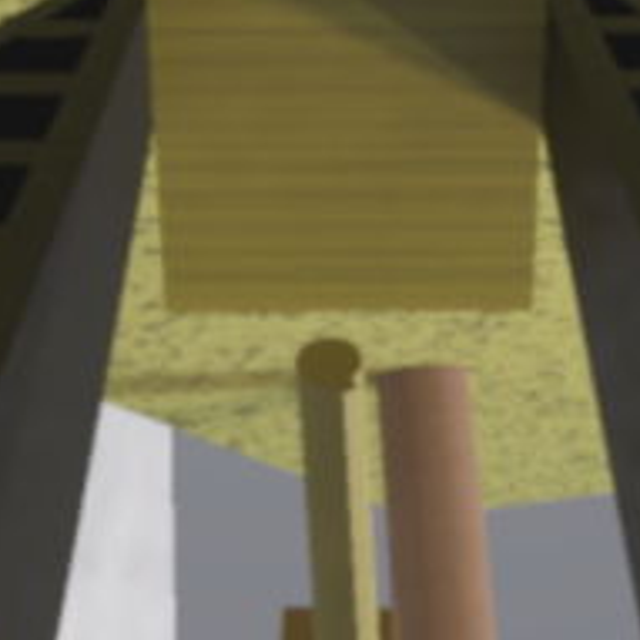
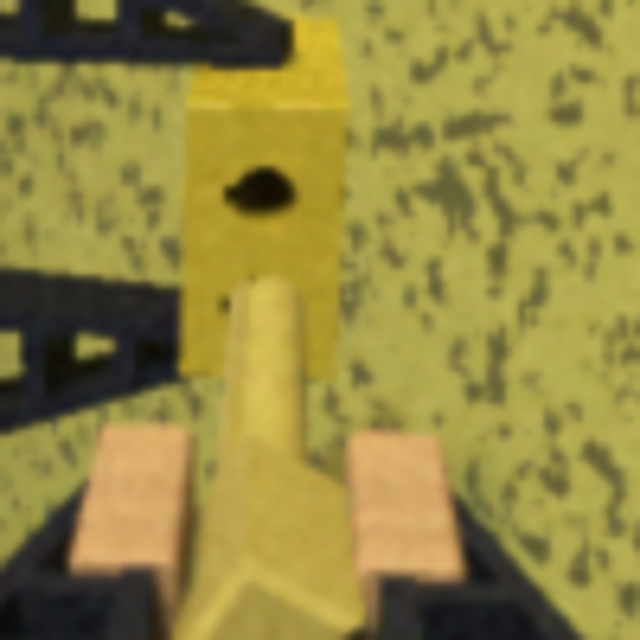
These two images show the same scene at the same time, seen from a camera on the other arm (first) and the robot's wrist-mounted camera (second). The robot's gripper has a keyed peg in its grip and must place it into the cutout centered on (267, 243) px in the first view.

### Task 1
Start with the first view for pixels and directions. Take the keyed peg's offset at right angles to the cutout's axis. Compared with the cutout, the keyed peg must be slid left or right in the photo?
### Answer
Left
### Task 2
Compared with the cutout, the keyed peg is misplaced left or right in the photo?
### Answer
Right
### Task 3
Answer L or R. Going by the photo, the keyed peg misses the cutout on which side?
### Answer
R
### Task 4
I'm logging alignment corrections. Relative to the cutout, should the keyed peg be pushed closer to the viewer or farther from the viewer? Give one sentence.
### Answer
It should be pushed closer to the viewer.
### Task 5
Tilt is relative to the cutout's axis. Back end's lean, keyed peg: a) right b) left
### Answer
a
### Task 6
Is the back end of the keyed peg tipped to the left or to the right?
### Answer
right
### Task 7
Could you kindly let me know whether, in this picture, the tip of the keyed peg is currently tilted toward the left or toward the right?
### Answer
The tip is tilted toward the left.
